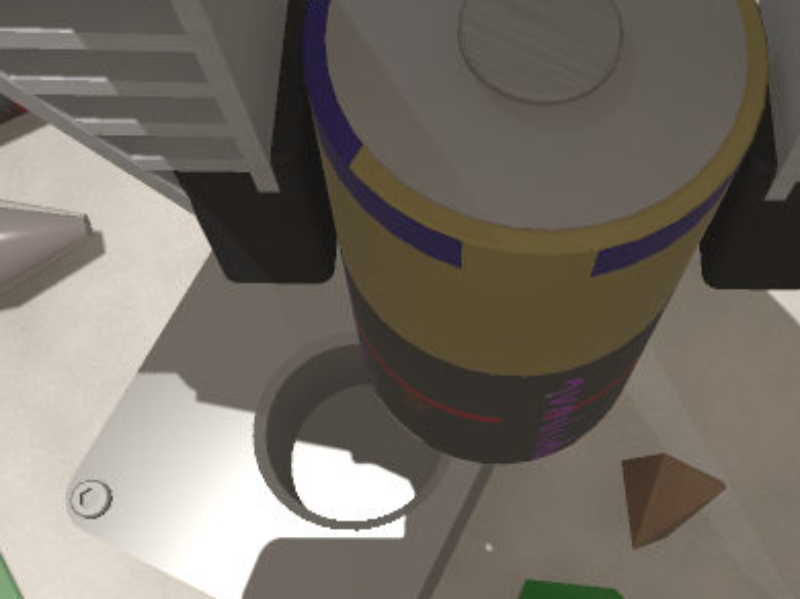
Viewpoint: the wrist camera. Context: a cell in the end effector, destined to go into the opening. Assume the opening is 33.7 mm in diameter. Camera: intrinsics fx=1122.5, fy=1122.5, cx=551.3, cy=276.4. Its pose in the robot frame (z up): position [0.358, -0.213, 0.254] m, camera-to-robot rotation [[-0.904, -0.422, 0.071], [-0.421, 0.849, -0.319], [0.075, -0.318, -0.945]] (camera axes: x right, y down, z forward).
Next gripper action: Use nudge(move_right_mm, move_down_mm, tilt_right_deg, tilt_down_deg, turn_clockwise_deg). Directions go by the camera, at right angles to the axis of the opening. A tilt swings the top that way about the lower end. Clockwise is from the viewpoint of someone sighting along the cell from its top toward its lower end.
nudge(-24.5, -3.1, -1, 4, 0)
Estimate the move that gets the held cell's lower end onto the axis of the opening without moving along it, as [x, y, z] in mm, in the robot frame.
[23.5, 7.6, 0.0]
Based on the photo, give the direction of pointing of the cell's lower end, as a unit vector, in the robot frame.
[-0.01, 0.07, -1.00]
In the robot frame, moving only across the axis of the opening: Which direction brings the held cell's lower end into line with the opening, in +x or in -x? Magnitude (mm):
+x, 23.5 mm
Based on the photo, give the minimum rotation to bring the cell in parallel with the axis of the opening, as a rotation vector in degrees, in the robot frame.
[-4, -1, 0]
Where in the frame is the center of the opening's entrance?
[355, 428]
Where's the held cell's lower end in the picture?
[499, 329]
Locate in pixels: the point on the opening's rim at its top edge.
[360, 341]
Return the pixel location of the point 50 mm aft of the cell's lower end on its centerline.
[528, 117]
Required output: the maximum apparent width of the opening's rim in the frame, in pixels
184 px
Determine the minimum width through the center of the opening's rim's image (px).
175 px
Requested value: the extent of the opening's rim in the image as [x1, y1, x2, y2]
[264, 341, 445, 519]
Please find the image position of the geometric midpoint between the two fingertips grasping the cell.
[519, 214]
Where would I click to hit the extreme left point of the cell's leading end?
[360, 326]
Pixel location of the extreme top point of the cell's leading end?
[500, 206]
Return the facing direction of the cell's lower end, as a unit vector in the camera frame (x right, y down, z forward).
[-0.09, 0.38, 0.92]
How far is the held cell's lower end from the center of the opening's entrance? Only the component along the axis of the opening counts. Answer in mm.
Can't tell exactly from nearly end-on: probably 62 to 85 mm. A look from the side would settle it.
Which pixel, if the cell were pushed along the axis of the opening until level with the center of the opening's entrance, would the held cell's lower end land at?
[486, 446]
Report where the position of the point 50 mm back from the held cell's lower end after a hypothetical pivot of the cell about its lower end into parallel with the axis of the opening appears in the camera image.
[518, 154]
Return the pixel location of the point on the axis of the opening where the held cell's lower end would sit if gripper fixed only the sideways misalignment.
[294, 300]
